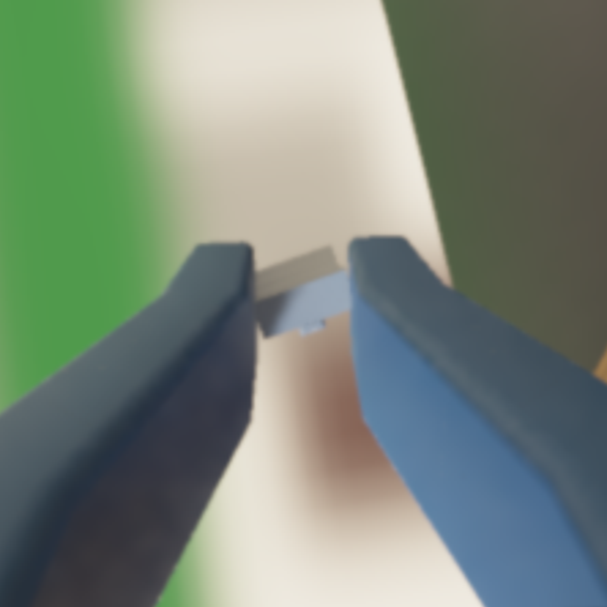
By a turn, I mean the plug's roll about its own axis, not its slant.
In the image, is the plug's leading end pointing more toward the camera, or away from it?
away
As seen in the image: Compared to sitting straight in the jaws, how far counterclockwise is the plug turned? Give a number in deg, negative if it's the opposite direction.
17
